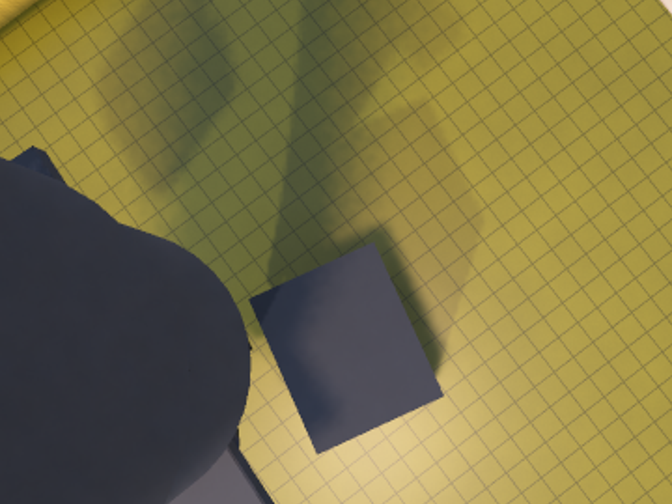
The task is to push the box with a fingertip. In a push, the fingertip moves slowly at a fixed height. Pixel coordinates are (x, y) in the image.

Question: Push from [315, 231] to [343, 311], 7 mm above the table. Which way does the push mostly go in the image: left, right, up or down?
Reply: down

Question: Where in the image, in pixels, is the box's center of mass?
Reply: [351, 344]

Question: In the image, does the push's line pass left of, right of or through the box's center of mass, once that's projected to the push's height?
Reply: Through it

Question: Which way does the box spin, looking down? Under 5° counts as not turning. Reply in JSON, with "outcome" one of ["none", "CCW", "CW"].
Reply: {"outcome": "none"}
